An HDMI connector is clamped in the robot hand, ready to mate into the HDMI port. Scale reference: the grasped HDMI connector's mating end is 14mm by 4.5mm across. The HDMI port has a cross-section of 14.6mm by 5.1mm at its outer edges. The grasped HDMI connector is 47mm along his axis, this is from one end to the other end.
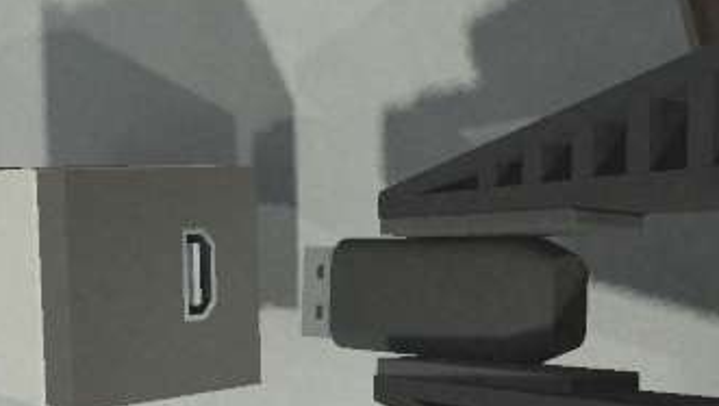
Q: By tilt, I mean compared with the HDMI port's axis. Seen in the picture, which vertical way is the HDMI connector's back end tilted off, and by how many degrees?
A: Up, 2°
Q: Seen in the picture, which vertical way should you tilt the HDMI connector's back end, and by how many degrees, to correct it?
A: Down, 2°
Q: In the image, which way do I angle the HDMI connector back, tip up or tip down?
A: Tip up
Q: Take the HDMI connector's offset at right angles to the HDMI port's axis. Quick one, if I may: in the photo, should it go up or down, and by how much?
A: Up, 1.2 mm
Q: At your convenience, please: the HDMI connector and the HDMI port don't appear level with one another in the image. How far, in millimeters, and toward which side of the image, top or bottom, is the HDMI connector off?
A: Toward the bottom, 1.2 mm
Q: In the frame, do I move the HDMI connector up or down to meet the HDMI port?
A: up
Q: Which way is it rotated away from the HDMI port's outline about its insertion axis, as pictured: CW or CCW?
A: CW
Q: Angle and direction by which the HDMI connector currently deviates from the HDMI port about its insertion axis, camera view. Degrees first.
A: 6° clockwise
